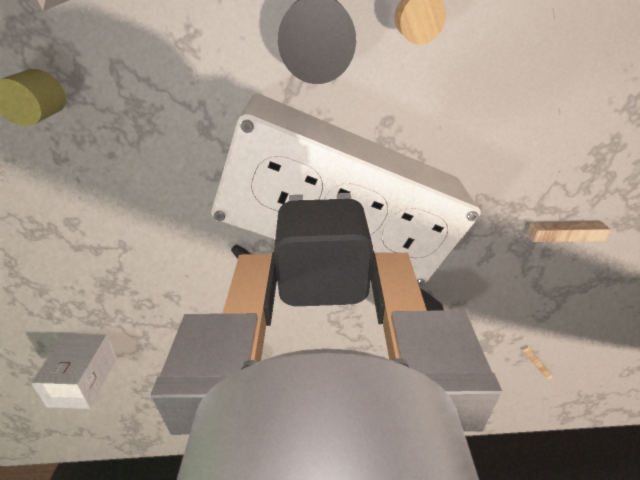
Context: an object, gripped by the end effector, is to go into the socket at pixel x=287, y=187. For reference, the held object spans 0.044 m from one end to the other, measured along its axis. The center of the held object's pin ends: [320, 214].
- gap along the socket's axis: 39 mm
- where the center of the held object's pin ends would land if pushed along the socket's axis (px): [320, 178]
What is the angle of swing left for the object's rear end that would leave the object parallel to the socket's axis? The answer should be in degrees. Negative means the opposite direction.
2.0
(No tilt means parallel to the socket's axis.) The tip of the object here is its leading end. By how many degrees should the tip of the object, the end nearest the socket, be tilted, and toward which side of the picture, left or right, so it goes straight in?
2.0° to the right
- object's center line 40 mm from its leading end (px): [323, 269]
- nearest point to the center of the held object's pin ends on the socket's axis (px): [281, 224]
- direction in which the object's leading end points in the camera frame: [-0.03, -0.60, 0.80]
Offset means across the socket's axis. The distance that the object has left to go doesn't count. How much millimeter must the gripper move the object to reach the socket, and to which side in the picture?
18 mm to the left
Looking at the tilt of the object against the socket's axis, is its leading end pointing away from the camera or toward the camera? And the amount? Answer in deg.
toward, 0.8°
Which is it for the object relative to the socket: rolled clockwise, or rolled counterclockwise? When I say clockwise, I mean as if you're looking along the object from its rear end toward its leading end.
counterclockwise
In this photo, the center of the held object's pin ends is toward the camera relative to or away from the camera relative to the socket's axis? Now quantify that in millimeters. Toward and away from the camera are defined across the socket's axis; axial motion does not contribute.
toward, 8 mm
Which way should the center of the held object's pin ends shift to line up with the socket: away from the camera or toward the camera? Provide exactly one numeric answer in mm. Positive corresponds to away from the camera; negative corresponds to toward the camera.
8
